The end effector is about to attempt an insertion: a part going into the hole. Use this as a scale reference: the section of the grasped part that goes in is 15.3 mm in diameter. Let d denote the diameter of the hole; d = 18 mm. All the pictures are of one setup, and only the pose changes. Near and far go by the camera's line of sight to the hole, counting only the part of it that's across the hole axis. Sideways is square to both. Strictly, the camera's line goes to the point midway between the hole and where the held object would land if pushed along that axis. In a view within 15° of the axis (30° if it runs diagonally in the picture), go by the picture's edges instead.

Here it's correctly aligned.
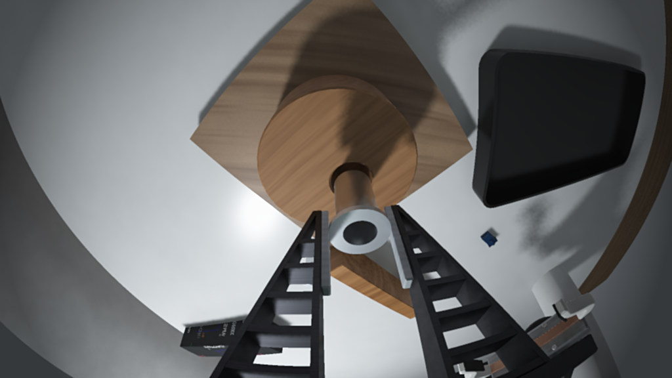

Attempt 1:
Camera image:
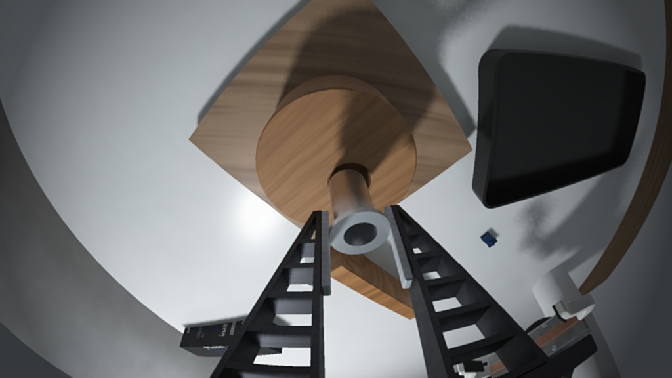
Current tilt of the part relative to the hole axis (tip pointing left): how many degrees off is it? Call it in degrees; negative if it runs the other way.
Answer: 5

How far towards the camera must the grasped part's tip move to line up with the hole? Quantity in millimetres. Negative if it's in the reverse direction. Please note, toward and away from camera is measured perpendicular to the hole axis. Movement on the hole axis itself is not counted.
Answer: -1.0
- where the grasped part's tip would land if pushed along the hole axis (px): (346,181)

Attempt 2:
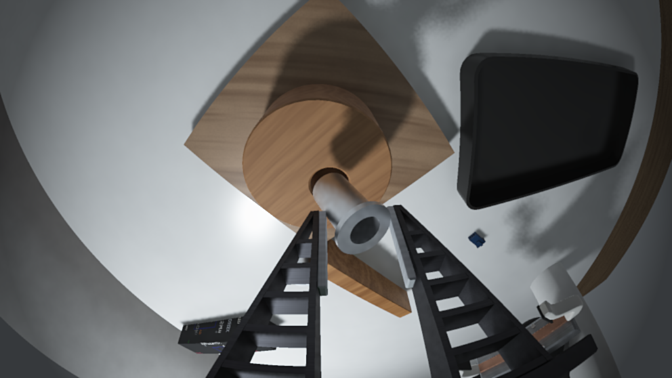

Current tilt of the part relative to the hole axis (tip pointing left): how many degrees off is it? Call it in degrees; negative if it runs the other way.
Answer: 24

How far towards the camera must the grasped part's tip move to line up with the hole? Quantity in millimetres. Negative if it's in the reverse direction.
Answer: -4.9
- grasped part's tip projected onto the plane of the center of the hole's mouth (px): (329,176)

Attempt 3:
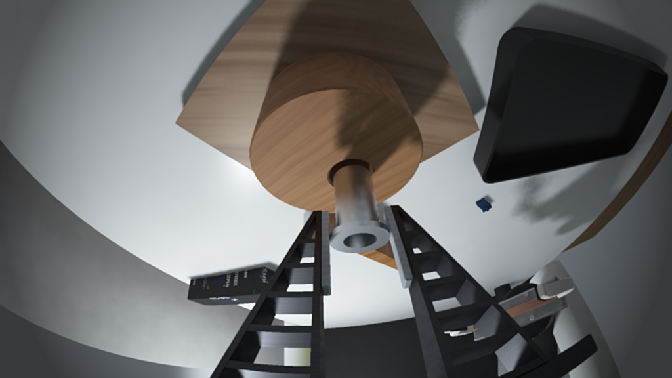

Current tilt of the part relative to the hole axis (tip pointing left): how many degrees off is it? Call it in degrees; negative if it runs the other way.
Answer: 0

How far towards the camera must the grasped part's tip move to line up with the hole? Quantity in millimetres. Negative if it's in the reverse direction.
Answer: -0.4
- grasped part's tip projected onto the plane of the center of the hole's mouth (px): (352,175)

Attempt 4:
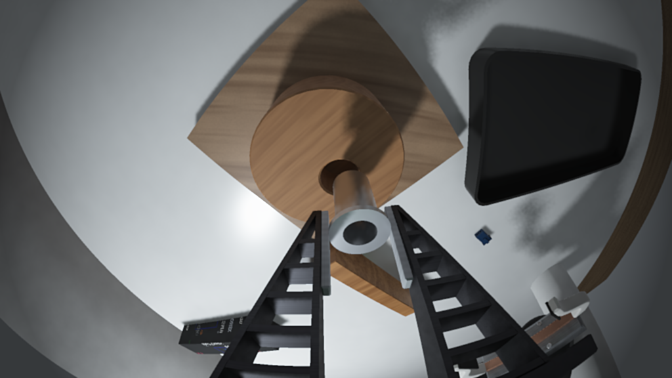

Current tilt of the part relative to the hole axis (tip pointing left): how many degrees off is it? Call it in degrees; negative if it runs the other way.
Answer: 1

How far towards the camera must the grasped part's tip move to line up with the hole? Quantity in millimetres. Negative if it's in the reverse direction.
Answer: -0.3
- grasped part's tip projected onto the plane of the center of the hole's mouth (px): (349,176)

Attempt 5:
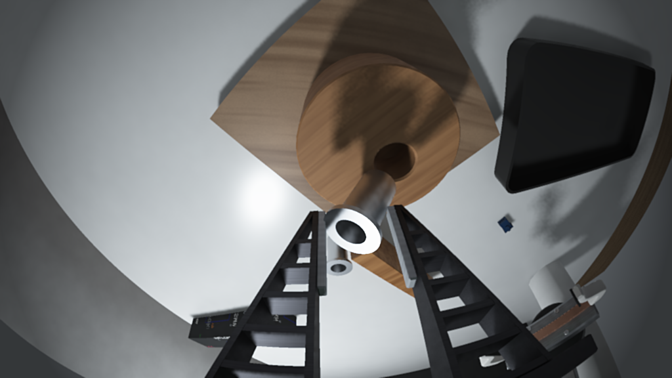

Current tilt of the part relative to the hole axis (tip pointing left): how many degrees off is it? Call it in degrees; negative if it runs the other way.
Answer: -27

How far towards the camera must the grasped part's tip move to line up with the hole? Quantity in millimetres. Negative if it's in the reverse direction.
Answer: 4.5
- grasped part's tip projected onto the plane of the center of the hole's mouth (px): (376,179)

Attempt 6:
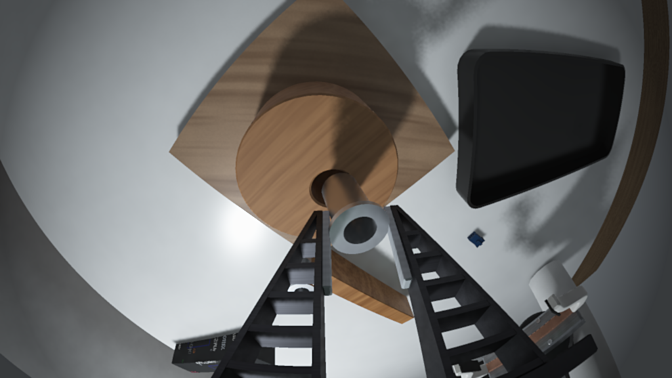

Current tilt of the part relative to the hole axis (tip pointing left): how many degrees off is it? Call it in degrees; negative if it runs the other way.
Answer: 7
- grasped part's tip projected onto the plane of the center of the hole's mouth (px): (339,188)

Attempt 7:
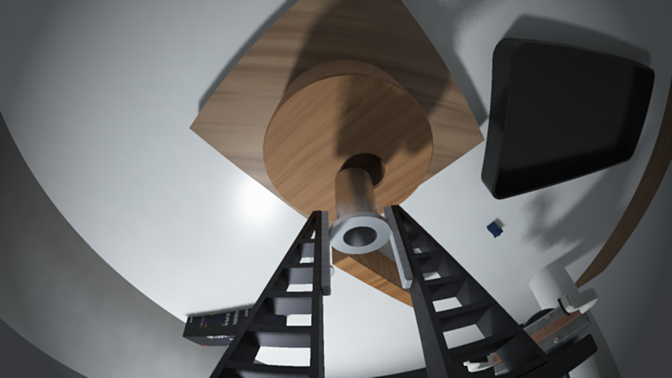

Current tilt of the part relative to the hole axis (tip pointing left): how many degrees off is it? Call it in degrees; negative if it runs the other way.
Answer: -1

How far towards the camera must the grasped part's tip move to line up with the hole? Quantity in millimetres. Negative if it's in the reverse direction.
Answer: 3.0
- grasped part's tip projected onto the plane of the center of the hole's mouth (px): (352,181)
